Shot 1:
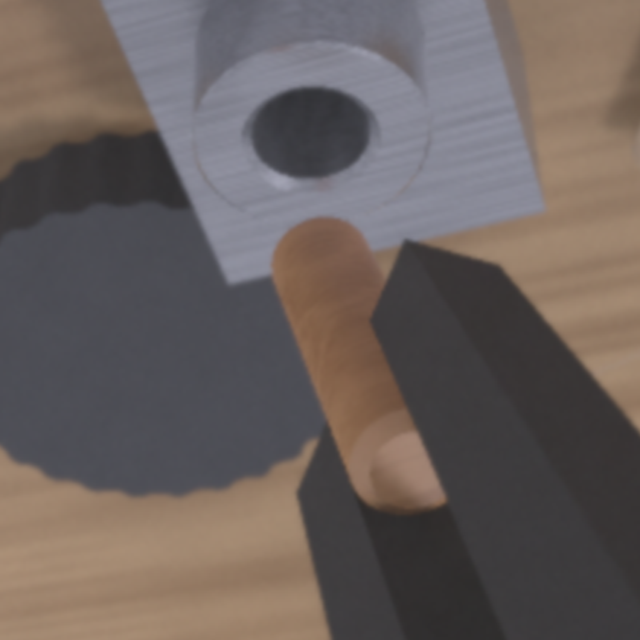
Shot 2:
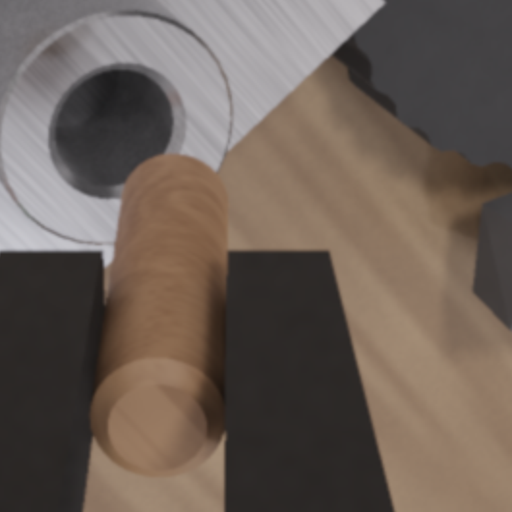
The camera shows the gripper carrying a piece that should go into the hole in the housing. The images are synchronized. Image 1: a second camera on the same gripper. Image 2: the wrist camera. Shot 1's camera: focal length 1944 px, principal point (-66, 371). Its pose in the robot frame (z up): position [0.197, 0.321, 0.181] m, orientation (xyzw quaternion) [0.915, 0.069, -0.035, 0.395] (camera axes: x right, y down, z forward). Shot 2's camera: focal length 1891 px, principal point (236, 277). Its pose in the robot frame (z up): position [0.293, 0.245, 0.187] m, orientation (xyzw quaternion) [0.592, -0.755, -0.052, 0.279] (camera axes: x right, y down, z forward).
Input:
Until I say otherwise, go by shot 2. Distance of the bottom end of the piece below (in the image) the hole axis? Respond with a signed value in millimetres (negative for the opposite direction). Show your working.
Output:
Tip at (175, 198), hole at (118, 132)
Gap along the axis ≈ 16.0 mm
Pushed straight in, it lands at (113, 129)
Its miss has a component of 3.7 px toward the top of the picture
Scale that way ≈ 10.77 px/mm
Offset = 3.7 / 10.77 = 0.3 mm
Final answer: -0.3
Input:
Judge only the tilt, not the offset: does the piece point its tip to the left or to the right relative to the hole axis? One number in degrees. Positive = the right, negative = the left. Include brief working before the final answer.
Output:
Tip at (175, 198)
30 mm back along its center line: (161, 373)
If it were straight, that would be at (325, 367)
The difference has a component of 155.4 px to the left
At about 14.44 px/mm, that's 155.4 / 14.44 = 10.8 mm
Its rear end leans asin(10.8 / 30) = 21° that way, so its tip points to the right
Final answer: 21
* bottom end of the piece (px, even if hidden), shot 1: (318, 257)
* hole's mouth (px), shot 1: (310, 140)
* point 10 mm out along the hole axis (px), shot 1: (312, 212)
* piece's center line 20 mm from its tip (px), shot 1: (364, 359)
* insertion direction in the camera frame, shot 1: [0.12, -0.72, 0.69]
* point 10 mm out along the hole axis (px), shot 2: (155, 173)
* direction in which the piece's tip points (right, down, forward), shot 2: [0.00, -0.42, 0.91]
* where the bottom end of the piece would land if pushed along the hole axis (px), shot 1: (315, 138)
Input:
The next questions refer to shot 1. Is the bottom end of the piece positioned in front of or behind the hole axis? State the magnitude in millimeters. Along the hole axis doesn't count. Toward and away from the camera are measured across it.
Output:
in front, 0.2 mm
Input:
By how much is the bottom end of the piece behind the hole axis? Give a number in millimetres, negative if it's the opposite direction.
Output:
-0.2
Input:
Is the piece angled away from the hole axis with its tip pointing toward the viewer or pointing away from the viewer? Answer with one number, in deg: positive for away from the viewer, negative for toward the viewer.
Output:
19
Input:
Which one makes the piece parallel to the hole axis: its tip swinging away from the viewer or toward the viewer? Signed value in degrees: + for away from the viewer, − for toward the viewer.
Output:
-19
